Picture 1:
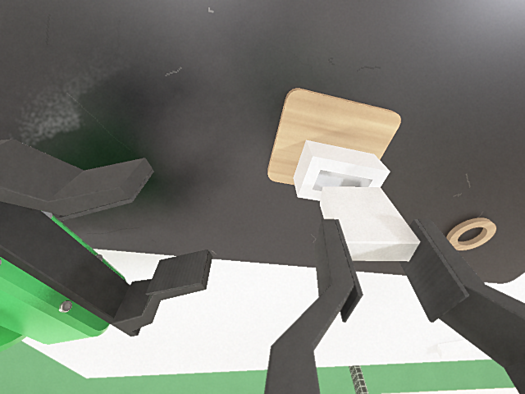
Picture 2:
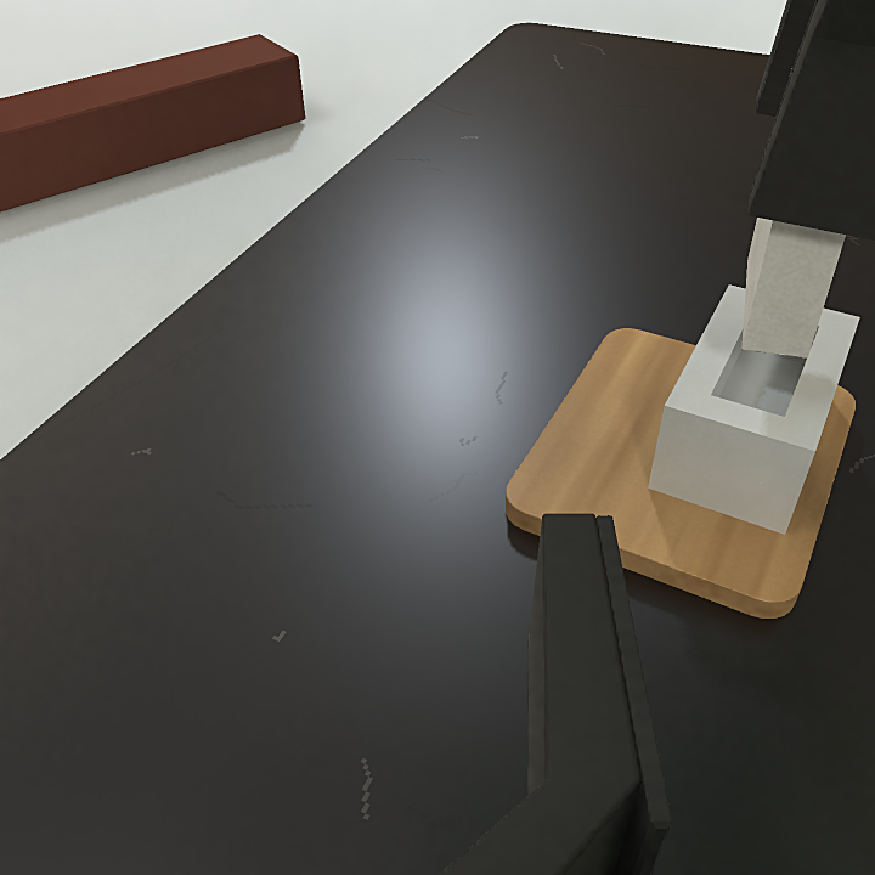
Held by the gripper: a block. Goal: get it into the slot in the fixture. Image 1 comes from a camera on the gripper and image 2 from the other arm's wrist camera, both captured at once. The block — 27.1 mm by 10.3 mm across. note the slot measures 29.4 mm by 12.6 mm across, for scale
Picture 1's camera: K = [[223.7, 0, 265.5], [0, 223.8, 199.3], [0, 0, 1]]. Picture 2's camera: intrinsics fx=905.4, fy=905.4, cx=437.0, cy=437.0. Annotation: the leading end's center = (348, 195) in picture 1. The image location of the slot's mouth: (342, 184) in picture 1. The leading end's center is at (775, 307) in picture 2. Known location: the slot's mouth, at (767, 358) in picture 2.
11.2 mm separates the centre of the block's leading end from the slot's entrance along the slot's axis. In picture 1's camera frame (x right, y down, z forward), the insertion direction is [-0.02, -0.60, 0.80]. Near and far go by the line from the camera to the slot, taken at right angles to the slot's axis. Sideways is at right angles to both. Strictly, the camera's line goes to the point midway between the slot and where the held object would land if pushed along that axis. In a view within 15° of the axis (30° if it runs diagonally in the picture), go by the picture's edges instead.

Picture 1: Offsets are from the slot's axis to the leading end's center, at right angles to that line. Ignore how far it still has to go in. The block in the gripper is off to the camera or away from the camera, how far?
To the camera, 1.2 mm.
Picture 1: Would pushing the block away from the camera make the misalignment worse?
No
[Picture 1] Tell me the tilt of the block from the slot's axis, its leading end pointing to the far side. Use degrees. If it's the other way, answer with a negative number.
1.9
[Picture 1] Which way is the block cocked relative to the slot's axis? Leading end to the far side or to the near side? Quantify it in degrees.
1.9 degrees to the far side
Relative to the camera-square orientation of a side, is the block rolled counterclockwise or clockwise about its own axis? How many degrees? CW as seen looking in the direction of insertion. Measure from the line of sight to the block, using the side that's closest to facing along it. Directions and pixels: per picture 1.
32.1 degrees clockwise
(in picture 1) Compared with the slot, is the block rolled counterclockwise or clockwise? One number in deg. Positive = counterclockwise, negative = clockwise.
12.4
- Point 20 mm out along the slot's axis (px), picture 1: (354, 208)
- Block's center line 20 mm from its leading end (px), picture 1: (362, 222)
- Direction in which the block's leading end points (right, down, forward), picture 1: [0.01, -0.59, 0.81]
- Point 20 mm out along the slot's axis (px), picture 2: (795, 263)
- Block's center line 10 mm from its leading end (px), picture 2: (788, 258)
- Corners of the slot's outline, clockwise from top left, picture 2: (752, 308), (819, 325), (784, 416), (710, 395)
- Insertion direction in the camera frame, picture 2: [0.02, 0.74, 0.68]
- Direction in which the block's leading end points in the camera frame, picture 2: [0.04, 0.72, 0.70]
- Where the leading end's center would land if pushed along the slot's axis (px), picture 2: (760, 358)
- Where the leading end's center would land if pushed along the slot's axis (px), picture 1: (342, 182)
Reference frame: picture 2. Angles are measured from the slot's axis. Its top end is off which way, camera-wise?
Toward the camera.
